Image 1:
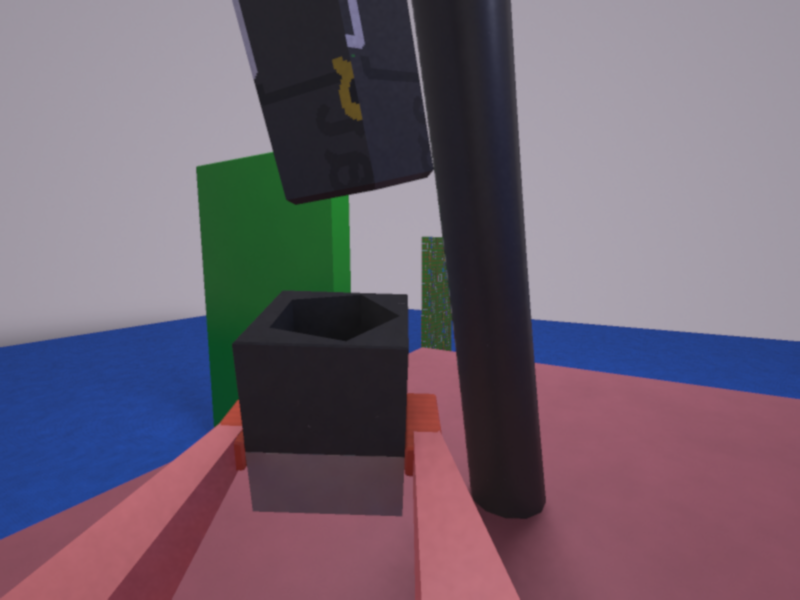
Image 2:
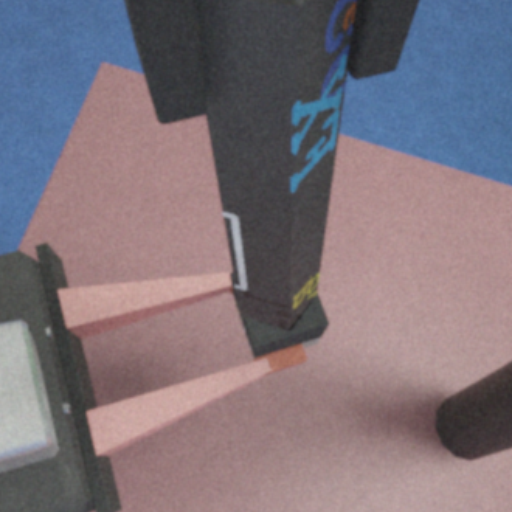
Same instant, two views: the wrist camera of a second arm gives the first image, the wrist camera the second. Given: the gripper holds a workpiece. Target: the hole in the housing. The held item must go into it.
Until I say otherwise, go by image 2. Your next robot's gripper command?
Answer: Swing the workpiece's back end 4° right and 12° to the near side, pivoting on its tip. Move the workpiece 1.6 mm right and 8.3 mm to the far side. Then slide it straight in.

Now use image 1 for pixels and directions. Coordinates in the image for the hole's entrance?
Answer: (334, 313)

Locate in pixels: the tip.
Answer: (359, 191)

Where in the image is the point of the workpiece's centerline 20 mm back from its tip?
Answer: (336, 81)

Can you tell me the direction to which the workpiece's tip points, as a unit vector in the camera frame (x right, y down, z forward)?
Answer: [0.19, 0.93, 0.30]

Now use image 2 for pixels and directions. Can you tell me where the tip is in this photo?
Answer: (274, 295)

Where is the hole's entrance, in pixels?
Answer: (278, 297)

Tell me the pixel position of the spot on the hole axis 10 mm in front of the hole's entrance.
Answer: (279, 290)

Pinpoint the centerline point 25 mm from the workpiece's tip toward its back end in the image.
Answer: (273, 256)

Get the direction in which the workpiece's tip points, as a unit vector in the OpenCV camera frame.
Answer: [0.06, 0.44, 0.90]

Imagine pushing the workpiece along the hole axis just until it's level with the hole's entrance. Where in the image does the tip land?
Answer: (272, 315)

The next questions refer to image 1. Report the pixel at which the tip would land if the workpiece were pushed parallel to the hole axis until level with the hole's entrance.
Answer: (360, 323)

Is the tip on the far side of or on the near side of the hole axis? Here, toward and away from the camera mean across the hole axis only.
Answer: Near side

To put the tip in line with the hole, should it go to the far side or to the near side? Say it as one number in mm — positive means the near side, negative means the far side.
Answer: -6.0
